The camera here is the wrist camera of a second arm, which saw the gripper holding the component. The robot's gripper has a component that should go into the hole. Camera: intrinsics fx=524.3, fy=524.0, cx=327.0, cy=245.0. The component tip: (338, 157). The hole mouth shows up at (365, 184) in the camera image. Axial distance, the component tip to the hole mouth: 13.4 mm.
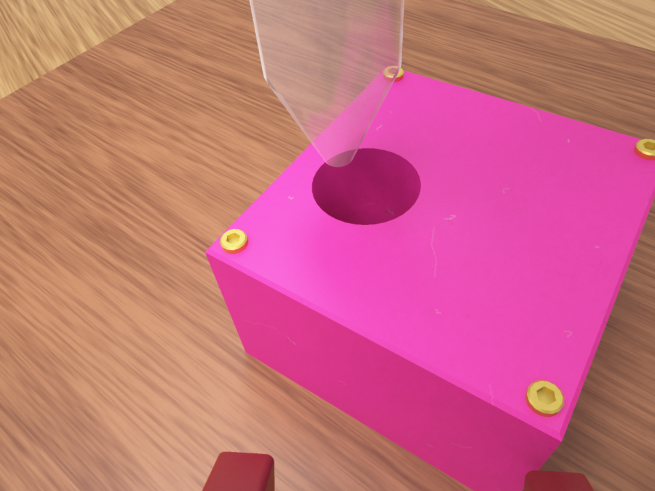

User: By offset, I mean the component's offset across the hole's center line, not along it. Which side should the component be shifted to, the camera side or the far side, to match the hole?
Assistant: The far side, 4 mm.
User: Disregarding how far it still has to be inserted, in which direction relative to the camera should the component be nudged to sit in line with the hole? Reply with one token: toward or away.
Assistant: away
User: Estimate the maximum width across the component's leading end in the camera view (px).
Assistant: 29 px
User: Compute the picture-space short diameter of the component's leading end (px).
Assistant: 19 px
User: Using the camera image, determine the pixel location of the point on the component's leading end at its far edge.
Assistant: (338, 147)
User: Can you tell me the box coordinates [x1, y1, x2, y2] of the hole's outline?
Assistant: [311, 148, 420, 224]
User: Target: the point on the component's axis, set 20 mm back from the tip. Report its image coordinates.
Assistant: (333, 86)
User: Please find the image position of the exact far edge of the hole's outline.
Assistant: (363, 148)
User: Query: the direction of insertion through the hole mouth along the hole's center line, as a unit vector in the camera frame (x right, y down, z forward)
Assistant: [0.07, 0.63, 0.77]
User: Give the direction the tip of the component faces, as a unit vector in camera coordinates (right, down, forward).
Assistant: [0.07, 0.63, 0.77]
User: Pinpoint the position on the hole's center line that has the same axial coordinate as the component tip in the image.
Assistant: (365, 145)
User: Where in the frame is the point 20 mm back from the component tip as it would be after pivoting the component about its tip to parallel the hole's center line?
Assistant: (333, 86)
